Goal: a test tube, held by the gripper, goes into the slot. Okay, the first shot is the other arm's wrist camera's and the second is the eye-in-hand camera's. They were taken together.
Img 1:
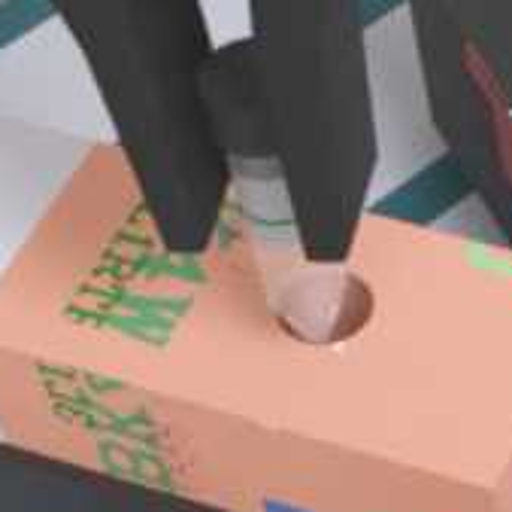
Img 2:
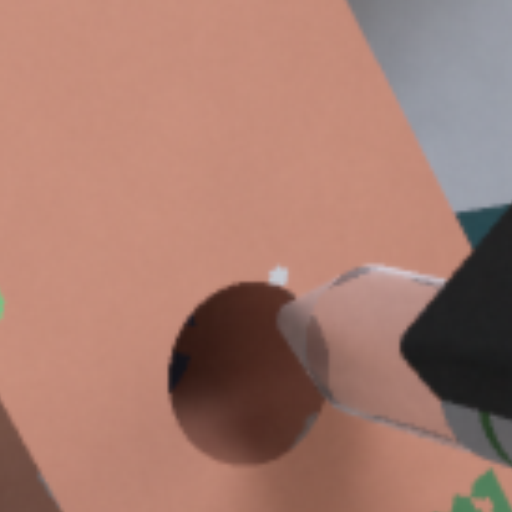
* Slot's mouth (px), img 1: [325, 307]
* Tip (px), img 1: [319, 335]
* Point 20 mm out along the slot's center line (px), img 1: [293, 184]
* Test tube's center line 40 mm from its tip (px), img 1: [249, 77]
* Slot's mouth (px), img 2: [249, 373]
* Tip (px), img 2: [292, 319]
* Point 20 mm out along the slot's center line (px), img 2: [464, 442]
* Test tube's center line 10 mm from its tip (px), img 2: [394, 347]
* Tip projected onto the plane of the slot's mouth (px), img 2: [291, 319]
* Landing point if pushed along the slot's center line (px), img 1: [319, 336]
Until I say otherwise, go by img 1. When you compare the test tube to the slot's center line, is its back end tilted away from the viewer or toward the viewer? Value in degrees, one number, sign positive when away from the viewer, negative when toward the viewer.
0.0
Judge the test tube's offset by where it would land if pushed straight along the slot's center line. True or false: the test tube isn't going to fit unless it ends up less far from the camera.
False
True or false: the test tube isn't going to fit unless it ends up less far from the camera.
False
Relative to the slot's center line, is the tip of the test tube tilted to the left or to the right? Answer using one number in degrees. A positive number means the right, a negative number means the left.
0.0
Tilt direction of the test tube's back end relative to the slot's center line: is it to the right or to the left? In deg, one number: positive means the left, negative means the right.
0.0
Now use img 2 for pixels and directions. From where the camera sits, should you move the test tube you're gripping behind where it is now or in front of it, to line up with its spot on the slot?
In front
